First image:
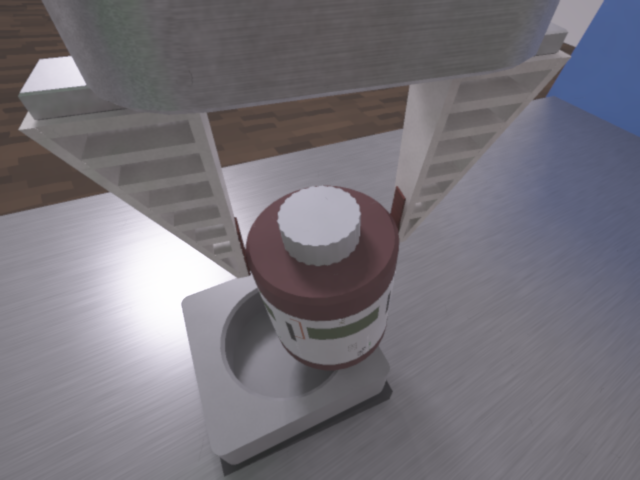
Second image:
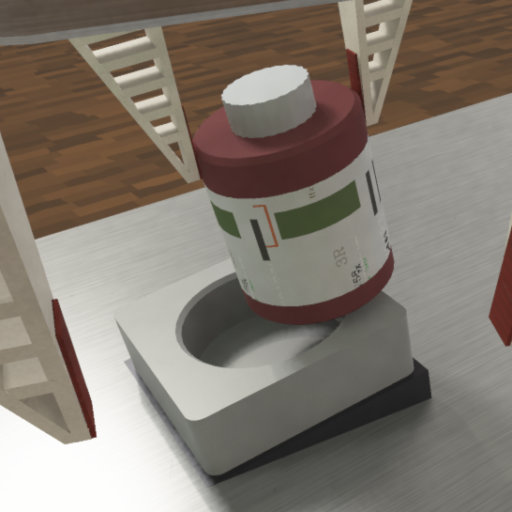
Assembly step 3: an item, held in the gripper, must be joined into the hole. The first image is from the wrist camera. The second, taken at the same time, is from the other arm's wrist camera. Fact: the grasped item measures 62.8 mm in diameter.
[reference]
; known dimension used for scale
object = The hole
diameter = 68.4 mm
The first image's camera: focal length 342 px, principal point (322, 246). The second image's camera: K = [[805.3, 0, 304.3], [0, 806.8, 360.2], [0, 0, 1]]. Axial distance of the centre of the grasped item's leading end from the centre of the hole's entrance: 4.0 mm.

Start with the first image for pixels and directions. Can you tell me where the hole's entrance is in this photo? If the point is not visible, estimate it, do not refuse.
(285, 333)
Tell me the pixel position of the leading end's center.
(330, 316)
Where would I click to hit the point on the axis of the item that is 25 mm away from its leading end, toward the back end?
(328, 293)
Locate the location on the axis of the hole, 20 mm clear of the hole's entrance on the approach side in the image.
(281, 316)
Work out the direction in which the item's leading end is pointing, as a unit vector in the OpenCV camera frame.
[0.07, 0.62, 0.78]
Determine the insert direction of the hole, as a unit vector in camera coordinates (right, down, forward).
[0.01, 0.64, 0.77]
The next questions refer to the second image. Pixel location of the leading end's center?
(319, 279)
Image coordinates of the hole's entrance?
(261, 311)
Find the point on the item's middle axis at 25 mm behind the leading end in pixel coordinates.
(304, 227)
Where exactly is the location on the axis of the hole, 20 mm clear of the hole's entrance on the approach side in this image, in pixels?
(250, 269)
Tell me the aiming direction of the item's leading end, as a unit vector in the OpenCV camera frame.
[0.24, 0.74, 0.62]
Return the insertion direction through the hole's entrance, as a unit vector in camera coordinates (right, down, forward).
[0.18, 0.77, 0.61]
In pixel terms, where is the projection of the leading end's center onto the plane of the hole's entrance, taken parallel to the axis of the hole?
(321, 287)
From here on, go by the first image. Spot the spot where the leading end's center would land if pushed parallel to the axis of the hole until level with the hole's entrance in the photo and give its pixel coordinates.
(330, 319)
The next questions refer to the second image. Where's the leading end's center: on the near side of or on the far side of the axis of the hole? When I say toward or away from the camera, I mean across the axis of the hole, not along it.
Far side
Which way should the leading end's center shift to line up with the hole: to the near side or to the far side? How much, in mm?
6.9 mm to the near side
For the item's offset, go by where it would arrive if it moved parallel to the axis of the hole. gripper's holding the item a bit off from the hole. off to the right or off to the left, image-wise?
to the right
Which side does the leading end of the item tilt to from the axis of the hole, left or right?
Right
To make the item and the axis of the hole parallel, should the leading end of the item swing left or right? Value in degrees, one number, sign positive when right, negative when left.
-4
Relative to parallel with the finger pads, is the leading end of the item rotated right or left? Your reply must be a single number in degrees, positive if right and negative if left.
4
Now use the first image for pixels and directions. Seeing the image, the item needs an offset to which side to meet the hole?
The left
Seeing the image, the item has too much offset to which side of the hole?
The right
